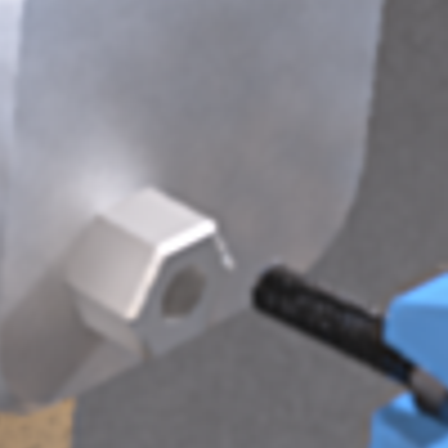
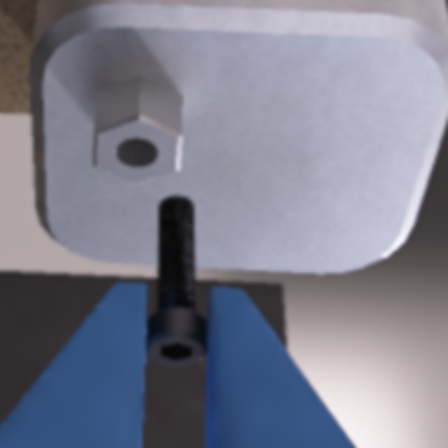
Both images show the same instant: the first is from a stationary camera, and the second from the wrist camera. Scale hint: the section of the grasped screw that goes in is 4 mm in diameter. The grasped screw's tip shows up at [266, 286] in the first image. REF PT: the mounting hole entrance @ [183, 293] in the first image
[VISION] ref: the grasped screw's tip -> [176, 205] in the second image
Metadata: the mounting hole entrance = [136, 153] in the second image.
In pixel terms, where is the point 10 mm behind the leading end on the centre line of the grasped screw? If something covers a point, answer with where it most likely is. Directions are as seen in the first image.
[378, 342]
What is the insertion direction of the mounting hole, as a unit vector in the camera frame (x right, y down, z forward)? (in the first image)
[-0.69, -0.39, 0.61]
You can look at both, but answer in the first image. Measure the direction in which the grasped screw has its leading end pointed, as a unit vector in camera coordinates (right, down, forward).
[-0.73, -0.36, 0.58]
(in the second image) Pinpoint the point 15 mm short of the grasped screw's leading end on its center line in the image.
[176, 324]
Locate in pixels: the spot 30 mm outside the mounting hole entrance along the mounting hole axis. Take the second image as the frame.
[127, 381]
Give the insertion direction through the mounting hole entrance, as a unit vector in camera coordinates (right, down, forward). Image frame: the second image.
[0.05, -0.77, 0.64]
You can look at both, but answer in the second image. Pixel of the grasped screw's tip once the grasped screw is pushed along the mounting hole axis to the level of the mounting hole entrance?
[177, 154]
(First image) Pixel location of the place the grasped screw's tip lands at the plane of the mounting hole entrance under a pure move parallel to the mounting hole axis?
[187, 241]
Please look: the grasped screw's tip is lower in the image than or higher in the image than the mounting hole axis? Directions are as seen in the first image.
higher
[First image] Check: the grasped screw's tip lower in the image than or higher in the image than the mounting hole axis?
higher
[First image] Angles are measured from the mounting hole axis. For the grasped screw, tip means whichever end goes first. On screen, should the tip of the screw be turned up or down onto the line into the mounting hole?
up
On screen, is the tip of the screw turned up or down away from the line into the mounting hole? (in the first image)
down
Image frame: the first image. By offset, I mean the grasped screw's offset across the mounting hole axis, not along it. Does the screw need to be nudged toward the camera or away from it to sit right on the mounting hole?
Away from it
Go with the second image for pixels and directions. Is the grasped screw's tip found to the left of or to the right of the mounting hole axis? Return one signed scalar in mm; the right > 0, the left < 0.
+4.4
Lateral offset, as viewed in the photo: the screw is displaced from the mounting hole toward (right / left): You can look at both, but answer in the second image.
Right
